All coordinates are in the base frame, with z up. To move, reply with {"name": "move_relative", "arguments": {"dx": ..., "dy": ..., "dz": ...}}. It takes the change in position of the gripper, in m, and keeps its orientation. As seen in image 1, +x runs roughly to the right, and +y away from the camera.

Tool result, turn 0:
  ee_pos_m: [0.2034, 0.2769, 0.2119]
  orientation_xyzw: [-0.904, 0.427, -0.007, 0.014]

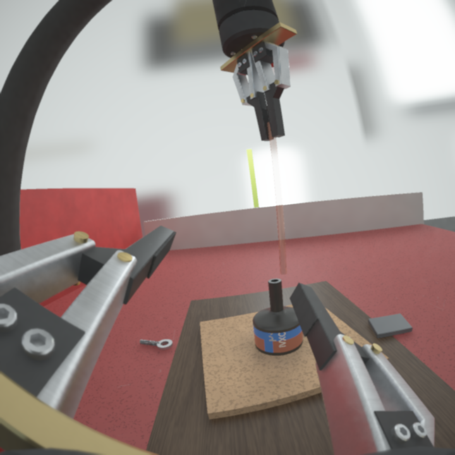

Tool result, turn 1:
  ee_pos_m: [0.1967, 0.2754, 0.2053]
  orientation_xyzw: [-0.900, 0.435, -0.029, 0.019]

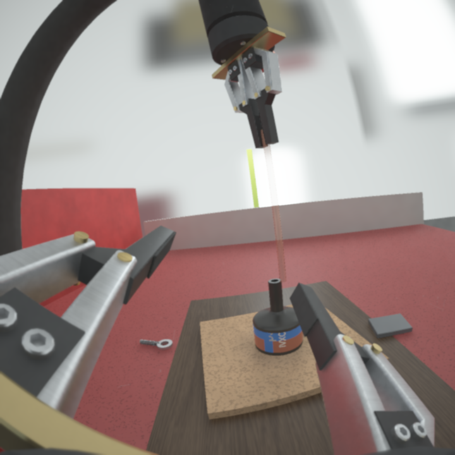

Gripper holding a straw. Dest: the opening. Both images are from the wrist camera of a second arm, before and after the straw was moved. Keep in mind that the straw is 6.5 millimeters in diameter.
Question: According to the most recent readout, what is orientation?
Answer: [-0.900, 0.435, -0.029, 0.019]

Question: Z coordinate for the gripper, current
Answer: 0.2053

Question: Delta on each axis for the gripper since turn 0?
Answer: [-0.0067, -0.0015, -0.0066]
